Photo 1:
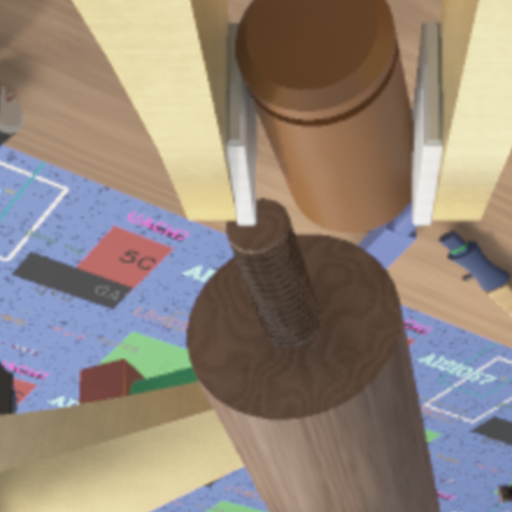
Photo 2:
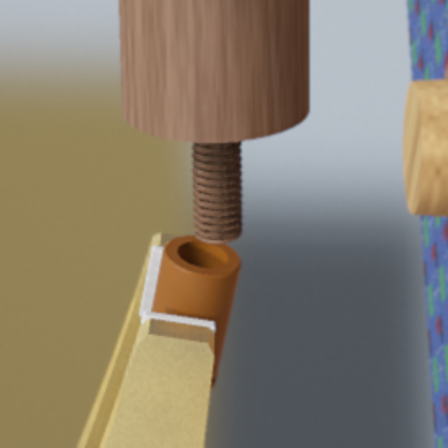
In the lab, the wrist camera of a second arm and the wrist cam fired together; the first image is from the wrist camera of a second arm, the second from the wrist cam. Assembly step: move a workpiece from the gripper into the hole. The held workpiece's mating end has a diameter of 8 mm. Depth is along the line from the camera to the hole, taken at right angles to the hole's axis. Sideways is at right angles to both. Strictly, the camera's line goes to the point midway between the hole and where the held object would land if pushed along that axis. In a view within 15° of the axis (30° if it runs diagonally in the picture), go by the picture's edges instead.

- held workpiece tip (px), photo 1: (257, 223)
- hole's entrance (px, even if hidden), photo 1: (355, 172)
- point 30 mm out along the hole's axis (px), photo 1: (389, 284)
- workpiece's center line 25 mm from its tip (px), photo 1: (298, 339)
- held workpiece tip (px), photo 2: (218, 233)
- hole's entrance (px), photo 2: (202, 254)
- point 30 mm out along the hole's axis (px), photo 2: (235, 96)
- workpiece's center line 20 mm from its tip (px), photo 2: (216, 115)
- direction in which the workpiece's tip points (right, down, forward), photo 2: [0.01, 0.97, 0.26]
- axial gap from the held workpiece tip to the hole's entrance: 11.4 mm
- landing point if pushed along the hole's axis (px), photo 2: (205, 295)
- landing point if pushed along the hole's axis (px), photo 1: (234, 177)
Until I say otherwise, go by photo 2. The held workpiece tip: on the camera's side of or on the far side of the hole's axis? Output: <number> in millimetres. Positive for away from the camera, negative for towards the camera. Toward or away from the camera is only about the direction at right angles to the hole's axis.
-13.1
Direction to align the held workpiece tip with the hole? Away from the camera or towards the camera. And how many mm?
away, 13.1 mm
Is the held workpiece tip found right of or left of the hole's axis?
right
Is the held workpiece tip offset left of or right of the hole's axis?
right
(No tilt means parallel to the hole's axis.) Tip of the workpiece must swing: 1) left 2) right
1
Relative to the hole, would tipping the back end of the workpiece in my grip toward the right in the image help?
Yes
